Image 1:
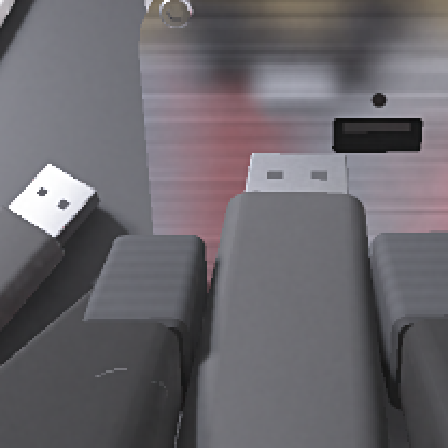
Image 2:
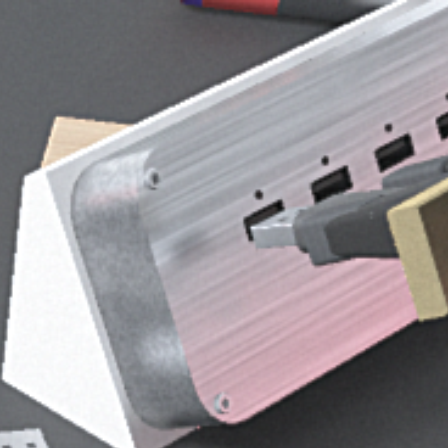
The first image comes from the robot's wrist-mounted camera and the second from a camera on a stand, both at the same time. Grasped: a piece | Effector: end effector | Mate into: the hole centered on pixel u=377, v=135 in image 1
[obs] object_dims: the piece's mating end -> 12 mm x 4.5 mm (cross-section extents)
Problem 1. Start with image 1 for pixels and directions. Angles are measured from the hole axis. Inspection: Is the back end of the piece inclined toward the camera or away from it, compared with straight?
The back end is inclined 4° away from the camera.

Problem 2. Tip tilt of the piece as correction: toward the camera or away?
As correction, the tip should be tilted 4° away from the camera.

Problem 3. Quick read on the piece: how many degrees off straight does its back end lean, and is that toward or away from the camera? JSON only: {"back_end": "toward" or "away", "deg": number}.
{"back_end": "away", "deg": 4}

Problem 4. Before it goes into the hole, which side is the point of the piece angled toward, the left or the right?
It's angled toward the right.

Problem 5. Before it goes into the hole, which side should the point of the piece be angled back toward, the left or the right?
It should be angled back toward the left.

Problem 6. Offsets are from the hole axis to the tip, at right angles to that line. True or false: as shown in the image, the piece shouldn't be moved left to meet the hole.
True

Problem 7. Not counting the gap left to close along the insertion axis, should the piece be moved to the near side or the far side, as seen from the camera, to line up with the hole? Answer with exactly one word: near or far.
far

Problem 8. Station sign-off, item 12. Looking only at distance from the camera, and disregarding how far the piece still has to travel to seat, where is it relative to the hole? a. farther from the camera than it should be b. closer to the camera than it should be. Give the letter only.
b

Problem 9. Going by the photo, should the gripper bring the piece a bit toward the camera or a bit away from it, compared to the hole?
A bit away from the camera, 2 mm.
